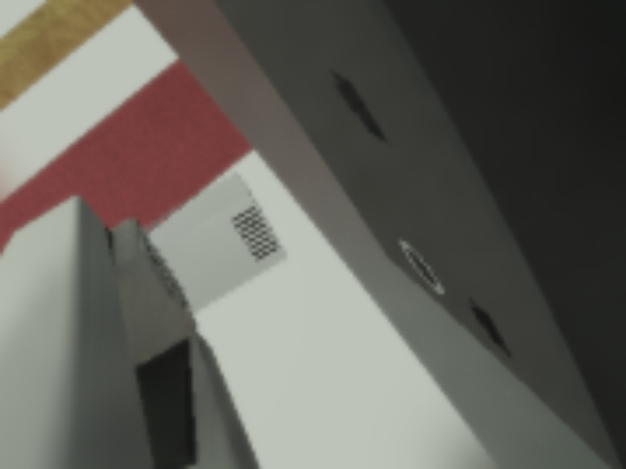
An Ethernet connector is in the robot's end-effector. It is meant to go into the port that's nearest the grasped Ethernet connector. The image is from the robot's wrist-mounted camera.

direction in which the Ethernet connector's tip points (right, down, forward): [0.85, -0.51, -0.15]
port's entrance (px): x=359, y=107
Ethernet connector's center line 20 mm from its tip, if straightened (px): x=145, y=308

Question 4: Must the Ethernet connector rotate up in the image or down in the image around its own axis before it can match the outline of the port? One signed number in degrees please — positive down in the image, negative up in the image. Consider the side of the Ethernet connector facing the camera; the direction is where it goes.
0

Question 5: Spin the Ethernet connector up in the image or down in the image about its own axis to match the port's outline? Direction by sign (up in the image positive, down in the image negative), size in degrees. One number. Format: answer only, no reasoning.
0
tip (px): x=263, y=214
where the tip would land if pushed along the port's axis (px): x=379, y=120
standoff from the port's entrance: 20.1 mm

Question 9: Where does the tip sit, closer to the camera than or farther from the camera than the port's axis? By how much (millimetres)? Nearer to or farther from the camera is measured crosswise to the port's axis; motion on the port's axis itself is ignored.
Can't tell exactly from this view: probably between 10.0 mm closer and 1.0 mm farther. I'd look again from closer, or from another side.

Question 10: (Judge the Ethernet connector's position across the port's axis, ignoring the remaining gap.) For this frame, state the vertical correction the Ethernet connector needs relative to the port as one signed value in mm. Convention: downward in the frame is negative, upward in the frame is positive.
+3.1 mm

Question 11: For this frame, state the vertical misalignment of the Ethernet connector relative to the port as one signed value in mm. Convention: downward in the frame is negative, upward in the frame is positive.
-3.1 mm

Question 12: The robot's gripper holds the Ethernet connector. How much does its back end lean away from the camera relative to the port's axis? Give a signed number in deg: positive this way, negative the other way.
3
